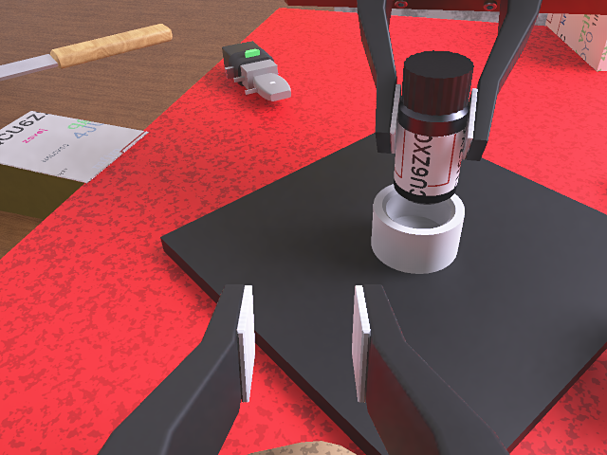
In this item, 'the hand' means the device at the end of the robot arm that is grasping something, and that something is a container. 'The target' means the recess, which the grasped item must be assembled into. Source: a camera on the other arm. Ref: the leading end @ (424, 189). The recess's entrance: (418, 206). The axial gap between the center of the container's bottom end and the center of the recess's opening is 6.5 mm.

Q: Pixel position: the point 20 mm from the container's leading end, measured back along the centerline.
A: (429, 141)
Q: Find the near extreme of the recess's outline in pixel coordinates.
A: (416, 226)
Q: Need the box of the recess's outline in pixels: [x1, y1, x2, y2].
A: [386, 187, 451, 226]
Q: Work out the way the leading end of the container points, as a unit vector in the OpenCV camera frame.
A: [0.05, 0.77, 0.64]
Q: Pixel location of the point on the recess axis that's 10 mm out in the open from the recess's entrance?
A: (421, 183)
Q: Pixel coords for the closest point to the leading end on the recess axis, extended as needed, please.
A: (420, 191)
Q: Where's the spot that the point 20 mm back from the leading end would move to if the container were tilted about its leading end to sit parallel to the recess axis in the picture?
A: (430, 140)
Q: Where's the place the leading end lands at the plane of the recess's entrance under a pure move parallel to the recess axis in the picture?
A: (422, 203)
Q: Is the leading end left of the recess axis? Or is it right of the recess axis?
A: right
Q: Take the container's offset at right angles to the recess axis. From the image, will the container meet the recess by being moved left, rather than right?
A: Yes
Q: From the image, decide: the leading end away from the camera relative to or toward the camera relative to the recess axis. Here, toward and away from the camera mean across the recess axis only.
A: away
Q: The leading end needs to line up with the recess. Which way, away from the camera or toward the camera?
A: toward
